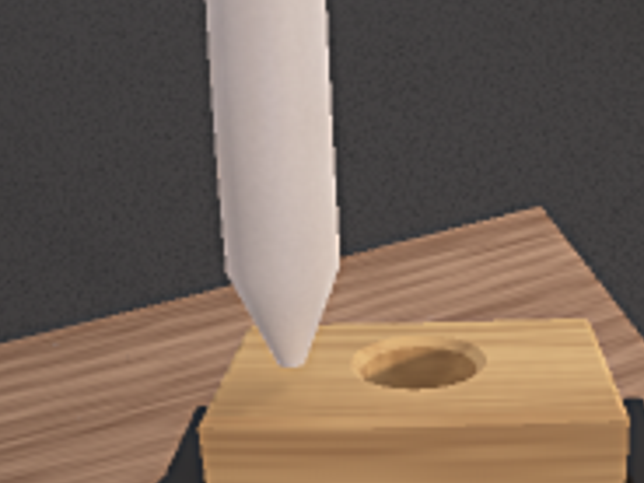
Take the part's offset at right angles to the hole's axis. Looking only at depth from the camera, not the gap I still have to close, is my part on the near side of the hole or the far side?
It's on the near side.
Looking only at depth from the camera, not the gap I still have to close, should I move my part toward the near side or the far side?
Toward the far side.
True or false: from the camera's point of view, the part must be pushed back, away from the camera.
True
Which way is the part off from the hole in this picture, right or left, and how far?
Left, 14.5 mm
